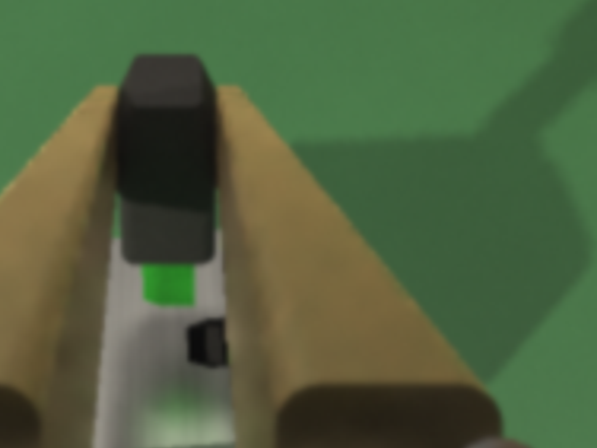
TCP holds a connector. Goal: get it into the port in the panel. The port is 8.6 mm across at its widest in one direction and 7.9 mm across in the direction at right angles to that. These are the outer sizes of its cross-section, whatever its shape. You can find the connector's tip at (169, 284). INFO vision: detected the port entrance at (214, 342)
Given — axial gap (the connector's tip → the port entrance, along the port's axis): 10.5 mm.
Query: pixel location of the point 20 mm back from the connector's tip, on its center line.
(167, 184)
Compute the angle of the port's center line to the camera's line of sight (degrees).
38
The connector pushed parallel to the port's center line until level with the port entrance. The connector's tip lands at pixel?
(174, 334)
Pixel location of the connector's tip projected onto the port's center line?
(209, 292)
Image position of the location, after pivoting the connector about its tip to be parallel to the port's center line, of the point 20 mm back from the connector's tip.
(157, 180)
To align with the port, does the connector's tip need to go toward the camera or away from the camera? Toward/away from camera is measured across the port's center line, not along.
toward
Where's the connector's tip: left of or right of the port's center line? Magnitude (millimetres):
5.6 mm left
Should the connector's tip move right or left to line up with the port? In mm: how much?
5.6 mm right
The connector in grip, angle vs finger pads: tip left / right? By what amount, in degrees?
0 deg
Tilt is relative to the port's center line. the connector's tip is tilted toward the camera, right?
no
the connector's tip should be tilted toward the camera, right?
yes
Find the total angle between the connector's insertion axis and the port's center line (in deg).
4
